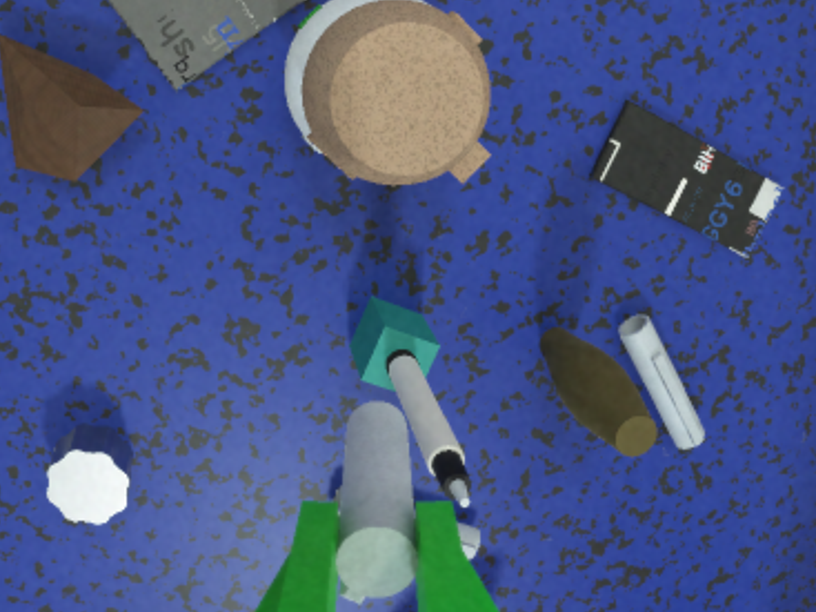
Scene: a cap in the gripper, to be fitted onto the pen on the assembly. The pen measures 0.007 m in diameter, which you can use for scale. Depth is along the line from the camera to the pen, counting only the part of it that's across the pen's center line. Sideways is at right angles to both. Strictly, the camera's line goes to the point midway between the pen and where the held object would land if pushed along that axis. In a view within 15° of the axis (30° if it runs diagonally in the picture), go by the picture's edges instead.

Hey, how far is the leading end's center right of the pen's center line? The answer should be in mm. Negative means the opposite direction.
-10.5
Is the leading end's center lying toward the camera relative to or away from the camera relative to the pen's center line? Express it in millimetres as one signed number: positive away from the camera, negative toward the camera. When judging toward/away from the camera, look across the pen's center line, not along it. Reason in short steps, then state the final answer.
Leading end at (376, 429), pen at (464, 502)
Gap along the axis ≈ 11.5 mm
Pushed straight on, it lands at (367, 403)
Its miss has a component of 129.4 px toward the camera
Scale that way ≈ 4.29 px/mm
Offset = 129.4 / 4.29 = 30.2 mm
Answer: -30.2
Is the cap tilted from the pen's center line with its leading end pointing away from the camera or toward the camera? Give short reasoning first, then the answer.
If it were straight, the cap would be seen about 28° from end-on
It's seen about 21° from end-on
Its rear end leans 28 - 21 = 7° toward the camera, so its leading end points away from the camera
Answer: Away
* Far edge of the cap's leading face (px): (387, 455)
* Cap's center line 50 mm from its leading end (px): (376, 562)
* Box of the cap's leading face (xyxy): [346, 400, 407, 457]
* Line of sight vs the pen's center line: 34 degrees
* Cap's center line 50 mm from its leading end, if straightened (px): (431, 586)
